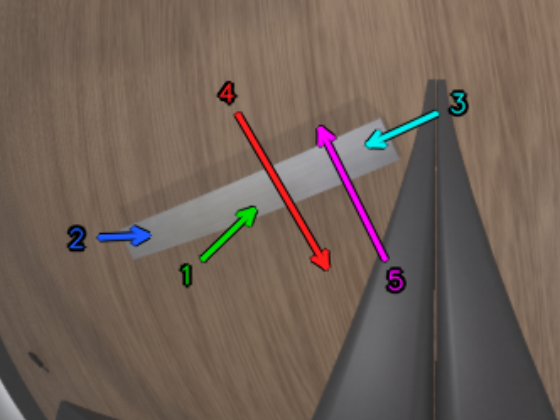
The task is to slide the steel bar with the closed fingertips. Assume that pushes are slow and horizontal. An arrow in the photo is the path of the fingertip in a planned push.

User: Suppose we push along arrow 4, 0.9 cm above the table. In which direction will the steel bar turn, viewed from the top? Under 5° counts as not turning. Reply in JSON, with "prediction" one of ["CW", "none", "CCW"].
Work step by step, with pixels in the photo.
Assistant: The push goes from (238, 114) to (326, 266).
In the photo, it goes mostly down.
The center of mass is at (233, 203).
The push's line passes right of the center of mass.
Pushing down, right of the center of mass, turns it clockwise.
Answer: {"prediction": "CW"}
